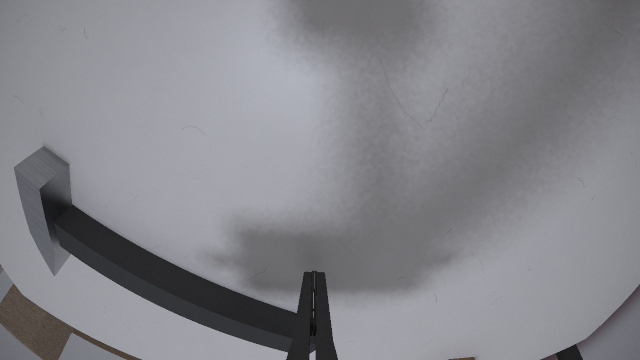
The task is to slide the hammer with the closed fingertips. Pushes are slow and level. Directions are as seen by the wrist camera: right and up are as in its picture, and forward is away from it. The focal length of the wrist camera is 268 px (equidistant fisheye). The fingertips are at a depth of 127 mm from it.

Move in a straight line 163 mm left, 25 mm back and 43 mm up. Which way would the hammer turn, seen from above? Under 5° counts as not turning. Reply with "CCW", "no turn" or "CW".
CCW
